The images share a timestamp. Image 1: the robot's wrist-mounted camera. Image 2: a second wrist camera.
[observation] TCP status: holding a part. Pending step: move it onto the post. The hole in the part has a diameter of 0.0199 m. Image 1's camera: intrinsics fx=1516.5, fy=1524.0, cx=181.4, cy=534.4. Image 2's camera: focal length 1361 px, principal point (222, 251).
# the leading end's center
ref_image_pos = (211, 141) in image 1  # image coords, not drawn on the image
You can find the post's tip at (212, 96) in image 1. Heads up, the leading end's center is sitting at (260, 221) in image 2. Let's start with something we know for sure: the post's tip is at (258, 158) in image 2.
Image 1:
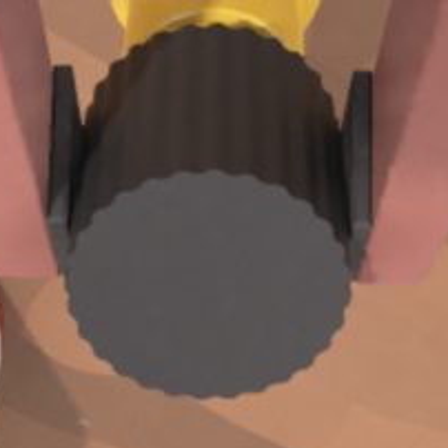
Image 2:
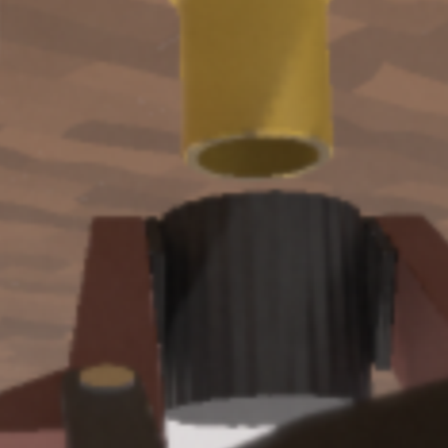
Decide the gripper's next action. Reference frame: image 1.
It's lined up and straight, so slide it straight on.
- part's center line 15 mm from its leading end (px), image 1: (209, 231)
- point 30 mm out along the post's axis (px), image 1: (208, 275)
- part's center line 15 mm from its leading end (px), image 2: (264, 338)
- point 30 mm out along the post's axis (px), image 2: (267, 392)
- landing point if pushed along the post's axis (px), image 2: (257, 158)
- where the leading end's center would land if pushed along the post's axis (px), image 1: (212, 96)
